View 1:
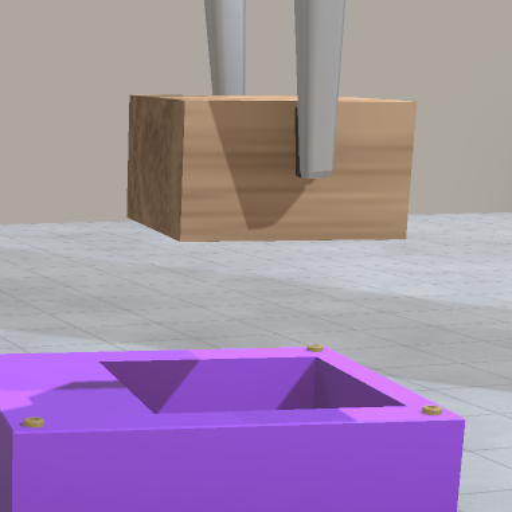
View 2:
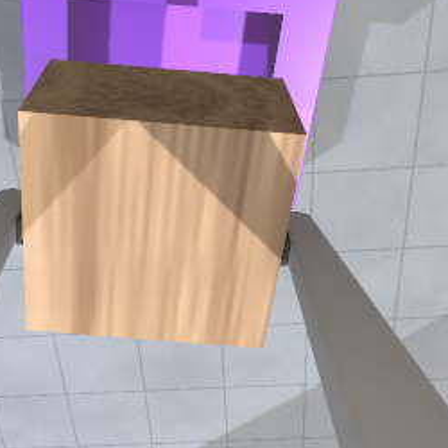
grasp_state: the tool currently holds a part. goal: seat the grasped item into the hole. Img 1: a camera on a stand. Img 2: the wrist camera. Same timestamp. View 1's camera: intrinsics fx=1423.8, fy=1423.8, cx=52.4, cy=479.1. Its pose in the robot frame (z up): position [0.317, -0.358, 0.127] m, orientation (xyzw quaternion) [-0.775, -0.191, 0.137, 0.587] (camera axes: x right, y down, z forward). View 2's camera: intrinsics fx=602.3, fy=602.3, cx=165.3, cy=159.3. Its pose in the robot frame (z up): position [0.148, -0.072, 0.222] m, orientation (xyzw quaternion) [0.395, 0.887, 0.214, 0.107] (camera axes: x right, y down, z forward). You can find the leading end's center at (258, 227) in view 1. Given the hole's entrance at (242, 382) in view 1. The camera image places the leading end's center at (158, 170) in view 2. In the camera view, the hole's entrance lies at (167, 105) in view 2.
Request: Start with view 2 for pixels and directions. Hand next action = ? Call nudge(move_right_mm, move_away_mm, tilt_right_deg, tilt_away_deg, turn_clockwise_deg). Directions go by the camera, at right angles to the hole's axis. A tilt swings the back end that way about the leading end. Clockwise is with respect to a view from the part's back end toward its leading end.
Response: nudge(1.3, -1.5, 0, 0, 0)

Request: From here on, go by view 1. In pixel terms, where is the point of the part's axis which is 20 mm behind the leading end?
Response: (262, 142)

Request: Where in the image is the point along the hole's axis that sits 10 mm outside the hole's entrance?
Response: (244, 342)

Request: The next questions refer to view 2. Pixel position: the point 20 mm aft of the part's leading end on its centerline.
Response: (155, 214)

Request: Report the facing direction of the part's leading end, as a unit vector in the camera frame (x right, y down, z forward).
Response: [0.03, -0.46, 0.89]

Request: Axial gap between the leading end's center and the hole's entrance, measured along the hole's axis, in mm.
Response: 38.1 mm

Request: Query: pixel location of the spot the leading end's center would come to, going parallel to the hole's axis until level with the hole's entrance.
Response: (162, 109)

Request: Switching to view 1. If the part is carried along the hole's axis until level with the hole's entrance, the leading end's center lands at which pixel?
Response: (250, 383)
